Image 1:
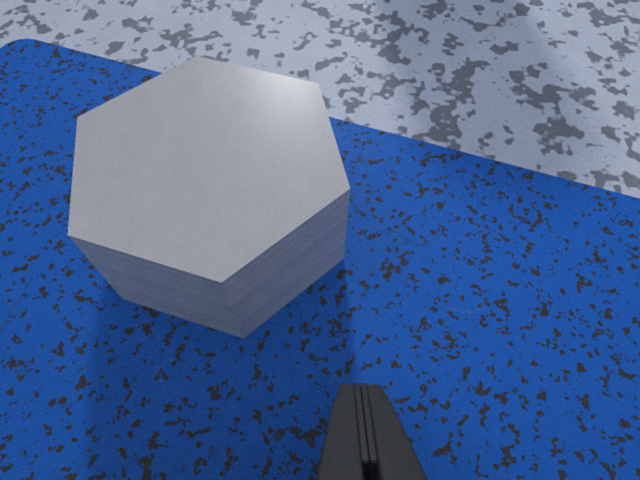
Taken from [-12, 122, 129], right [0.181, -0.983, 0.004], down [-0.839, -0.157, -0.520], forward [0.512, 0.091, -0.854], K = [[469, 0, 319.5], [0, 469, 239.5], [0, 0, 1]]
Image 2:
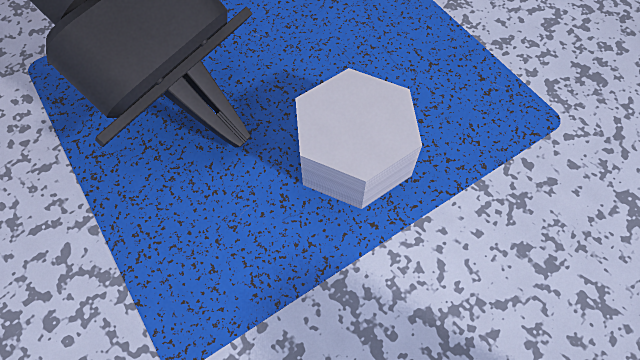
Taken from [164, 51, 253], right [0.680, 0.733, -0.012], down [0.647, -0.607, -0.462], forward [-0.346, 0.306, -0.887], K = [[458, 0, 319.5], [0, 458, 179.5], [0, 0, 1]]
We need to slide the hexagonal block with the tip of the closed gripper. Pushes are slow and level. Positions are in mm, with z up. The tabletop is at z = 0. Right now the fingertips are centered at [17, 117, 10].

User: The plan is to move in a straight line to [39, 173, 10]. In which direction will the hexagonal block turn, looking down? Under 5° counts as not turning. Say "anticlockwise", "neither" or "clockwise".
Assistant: clockwise

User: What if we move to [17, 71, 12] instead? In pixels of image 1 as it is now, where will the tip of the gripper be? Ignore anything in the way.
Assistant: [554, 431]
